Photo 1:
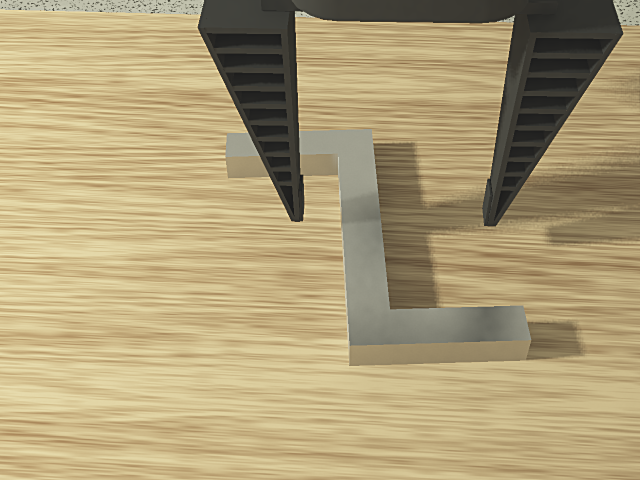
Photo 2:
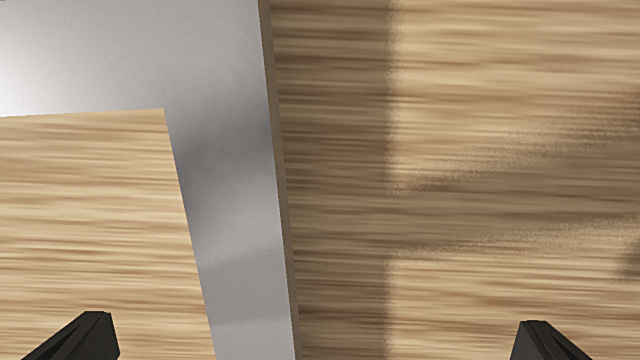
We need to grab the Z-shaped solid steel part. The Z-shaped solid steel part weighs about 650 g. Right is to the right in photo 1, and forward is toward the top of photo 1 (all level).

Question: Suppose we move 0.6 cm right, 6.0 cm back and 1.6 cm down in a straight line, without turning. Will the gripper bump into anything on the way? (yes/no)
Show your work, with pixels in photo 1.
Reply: Path of the gripper's tip: (393, 215) to (411, 331)
Height above the table: 2.1 cm to 0.5 cm
After 4.7 cm, a finger hits the Z-shaped solid steel part at (521, 306).
Answer: yes
